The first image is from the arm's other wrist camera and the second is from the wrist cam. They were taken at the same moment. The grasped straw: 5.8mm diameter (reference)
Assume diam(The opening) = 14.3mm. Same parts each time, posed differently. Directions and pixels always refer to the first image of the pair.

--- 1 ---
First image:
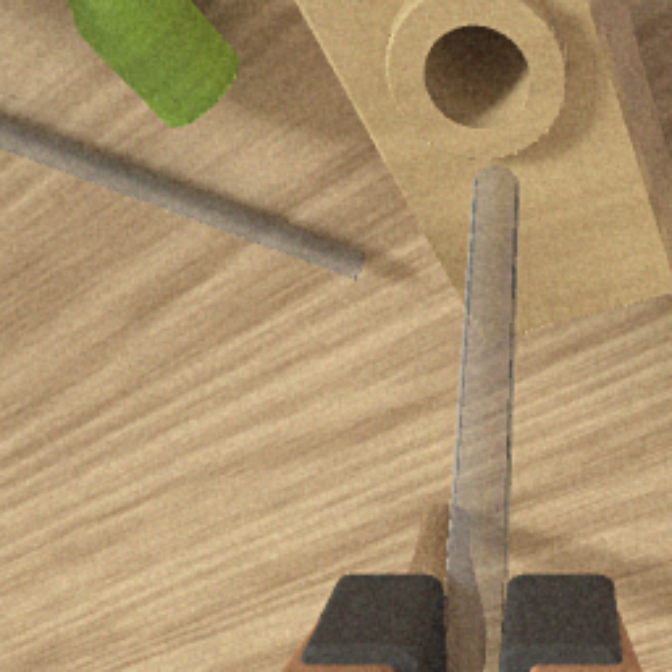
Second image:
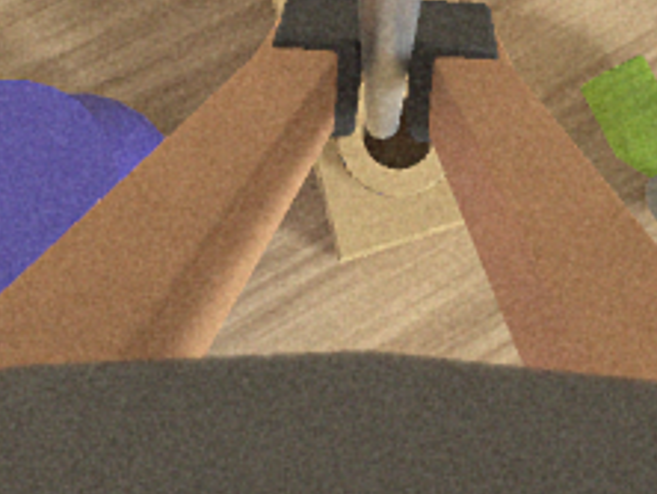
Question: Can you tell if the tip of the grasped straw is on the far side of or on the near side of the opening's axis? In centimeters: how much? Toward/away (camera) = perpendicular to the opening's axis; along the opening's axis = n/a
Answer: near side, 0.12 cm
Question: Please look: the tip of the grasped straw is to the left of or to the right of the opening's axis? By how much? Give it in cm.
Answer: right, 0.32 cm
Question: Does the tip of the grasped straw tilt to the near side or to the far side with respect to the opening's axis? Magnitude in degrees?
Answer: 0°
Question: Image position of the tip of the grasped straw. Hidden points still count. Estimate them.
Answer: [496, 187]
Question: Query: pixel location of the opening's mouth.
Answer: [477, 79]

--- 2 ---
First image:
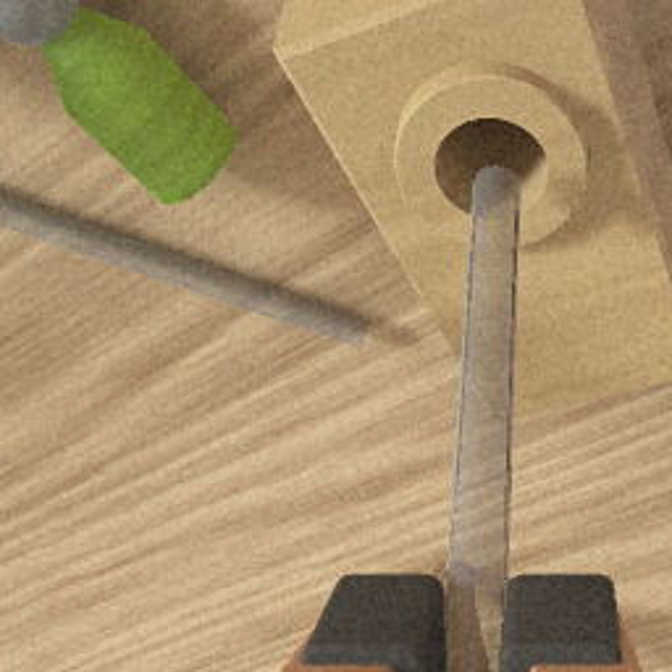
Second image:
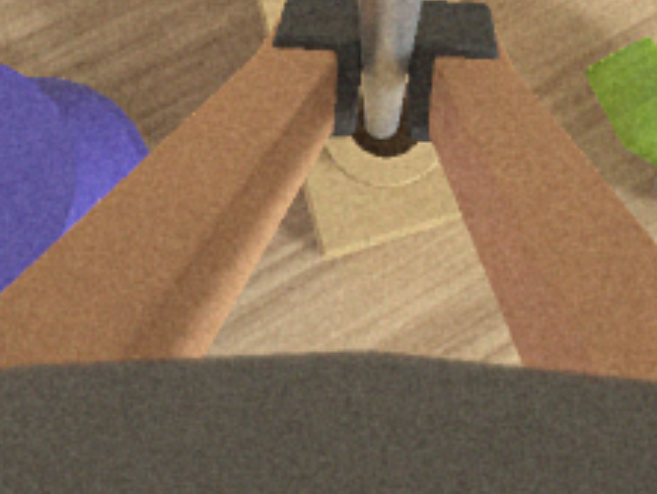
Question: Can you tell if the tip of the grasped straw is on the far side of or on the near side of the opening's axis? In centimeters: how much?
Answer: near side, 0.15 cm
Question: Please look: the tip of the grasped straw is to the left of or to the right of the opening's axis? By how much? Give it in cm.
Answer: right, 0.08 cm
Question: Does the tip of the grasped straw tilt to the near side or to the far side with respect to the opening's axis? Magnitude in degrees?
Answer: 0°
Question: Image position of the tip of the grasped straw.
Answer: [497, 187]
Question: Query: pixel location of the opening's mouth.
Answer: [491, 171]

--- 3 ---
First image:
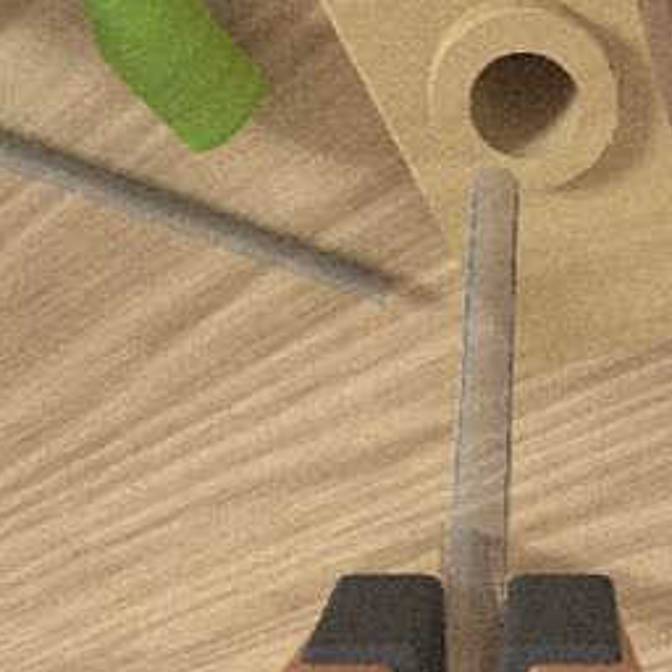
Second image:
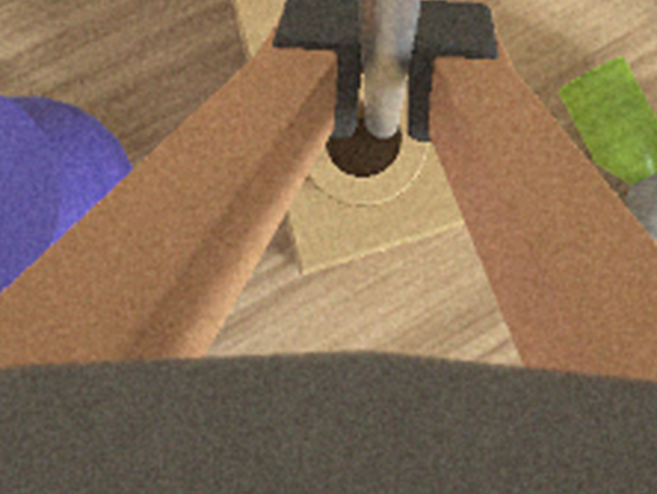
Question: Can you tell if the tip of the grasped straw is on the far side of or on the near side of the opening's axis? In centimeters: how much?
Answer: far side, 0.19 cm
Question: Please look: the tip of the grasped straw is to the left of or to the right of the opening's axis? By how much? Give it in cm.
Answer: left, 0.31 cm
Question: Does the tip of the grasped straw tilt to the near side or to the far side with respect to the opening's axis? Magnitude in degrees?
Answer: 0°
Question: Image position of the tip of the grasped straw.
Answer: [496, 187]
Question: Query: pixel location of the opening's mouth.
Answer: [524, 108]

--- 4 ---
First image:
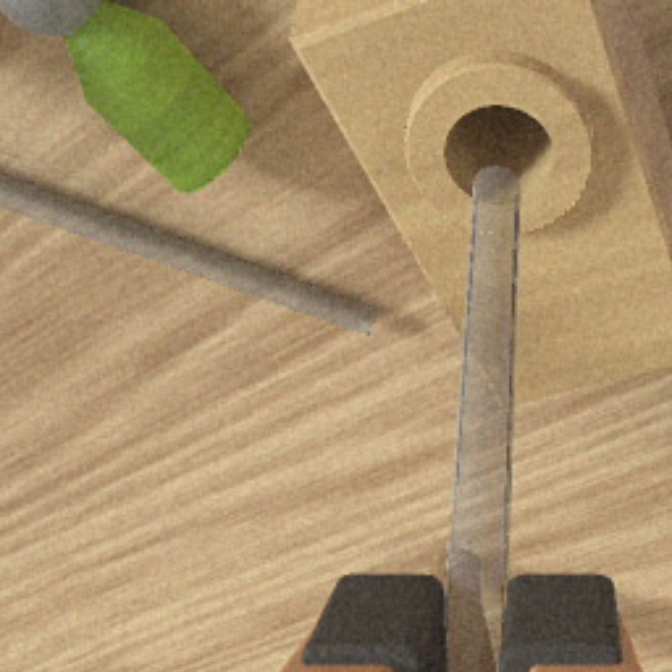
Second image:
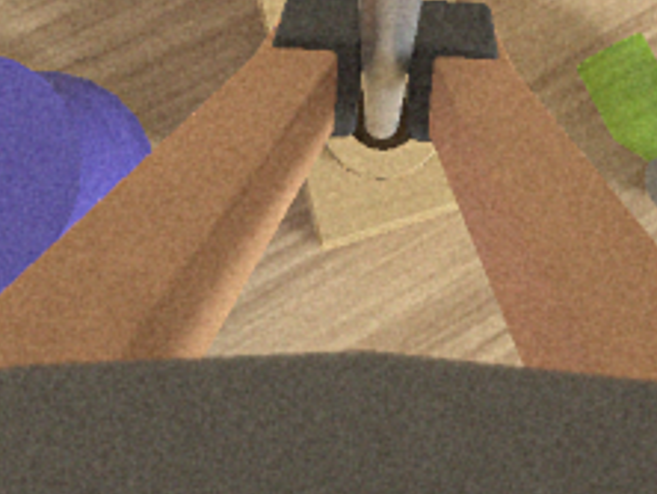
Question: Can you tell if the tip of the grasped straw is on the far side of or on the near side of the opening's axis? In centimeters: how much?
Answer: near side, 0.31 cm
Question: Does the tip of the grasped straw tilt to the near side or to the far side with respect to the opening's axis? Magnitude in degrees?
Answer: 0°
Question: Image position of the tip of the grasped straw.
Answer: [497, 187]
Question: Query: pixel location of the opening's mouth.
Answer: [499, 157]

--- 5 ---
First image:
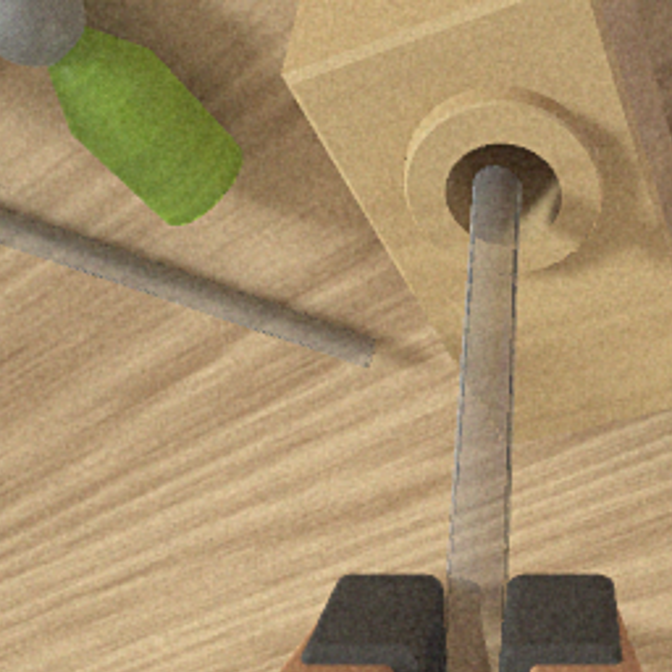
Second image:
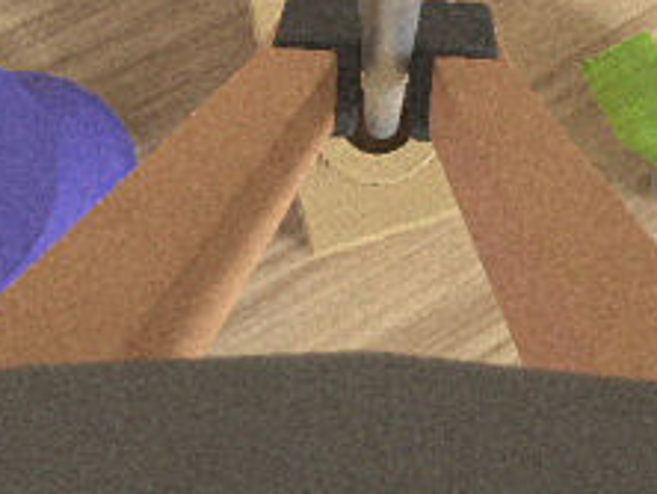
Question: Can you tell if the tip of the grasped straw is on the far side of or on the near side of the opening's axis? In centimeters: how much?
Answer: near side, 0.13 cm
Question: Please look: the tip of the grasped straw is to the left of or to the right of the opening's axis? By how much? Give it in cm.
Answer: left, 0.08 cm
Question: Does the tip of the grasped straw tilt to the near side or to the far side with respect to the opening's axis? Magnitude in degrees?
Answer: 0°
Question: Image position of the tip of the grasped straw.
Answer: [497, 187]
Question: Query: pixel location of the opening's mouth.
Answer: [503, 196]

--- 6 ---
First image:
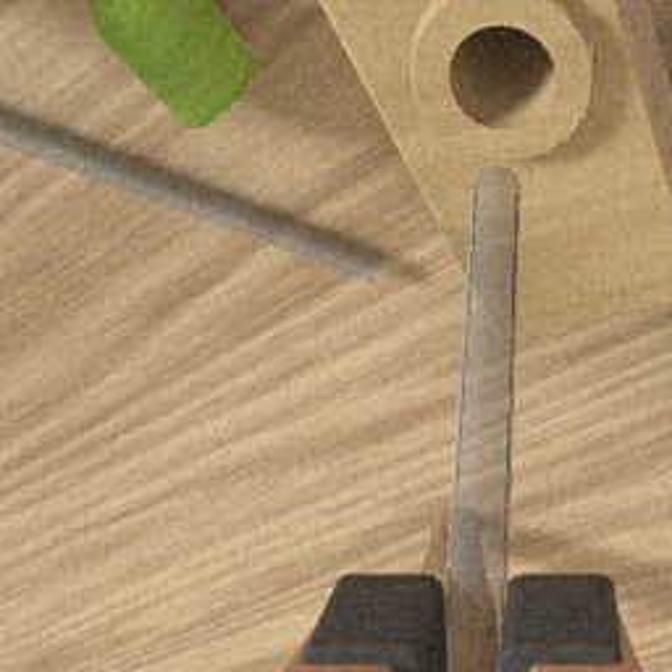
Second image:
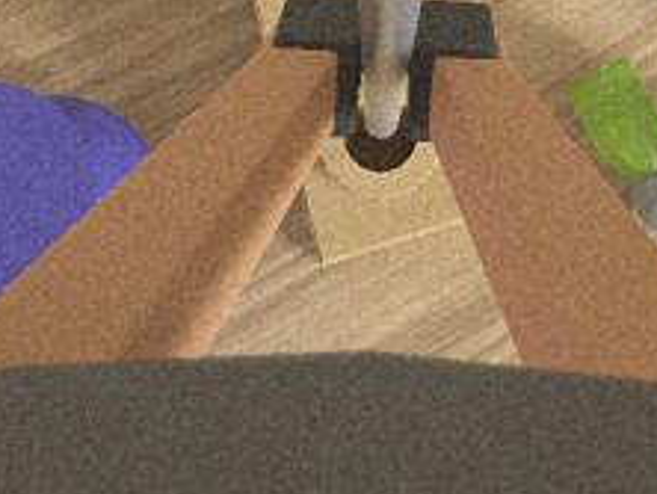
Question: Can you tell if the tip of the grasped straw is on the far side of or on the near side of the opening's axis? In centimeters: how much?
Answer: 0.00 cm
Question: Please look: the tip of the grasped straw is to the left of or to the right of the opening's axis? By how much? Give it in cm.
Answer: 0.00 cm
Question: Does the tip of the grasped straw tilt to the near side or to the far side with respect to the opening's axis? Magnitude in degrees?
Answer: 0°
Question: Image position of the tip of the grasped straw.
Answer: [497, 187]
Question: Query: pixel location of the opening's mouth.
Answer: [502, 80]
